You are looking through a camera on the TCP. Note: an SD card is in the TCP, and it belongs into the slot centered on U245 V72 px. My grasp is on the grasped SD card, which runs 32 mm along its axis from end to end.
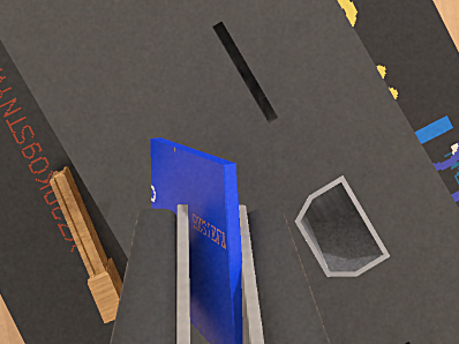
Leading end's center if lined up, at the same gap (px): (254, 94)
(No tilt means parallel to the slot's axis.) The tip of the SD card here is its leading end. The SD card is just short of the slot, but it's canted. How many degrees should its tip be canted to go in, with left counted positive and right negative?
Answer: -24°
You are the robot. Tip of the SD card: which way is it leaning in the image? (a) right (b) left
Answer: b
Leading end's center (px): (156, 206)
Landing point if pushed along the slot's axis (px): (159, 171)
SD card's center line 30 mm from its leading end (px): (229, 257)
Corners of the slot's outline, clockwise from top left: (212, 26), (221, 20), (278, 117), (268, 123)
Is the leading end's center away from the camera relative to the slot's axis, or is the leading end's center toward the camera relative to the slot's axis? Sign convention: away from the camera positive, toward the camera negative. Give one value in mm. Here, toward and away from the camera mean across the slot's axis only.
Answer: 19.2
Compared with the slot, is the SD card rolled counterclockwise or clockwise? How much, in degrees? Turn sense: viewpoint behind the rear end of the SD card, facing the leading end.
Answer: Clockwise, 31°
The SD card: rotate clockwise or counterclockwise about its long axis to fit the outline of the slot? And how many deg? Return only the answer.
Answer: Counterclockwise, 31°
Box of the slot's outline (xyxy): [212, 20, 278, 123]
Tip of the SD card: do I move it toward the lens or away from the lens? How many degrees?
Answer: Toward the lens, 15°
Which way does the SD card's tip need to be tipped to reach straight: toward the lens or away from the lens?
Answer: Toward the lens, by 15°.
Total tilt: 28°
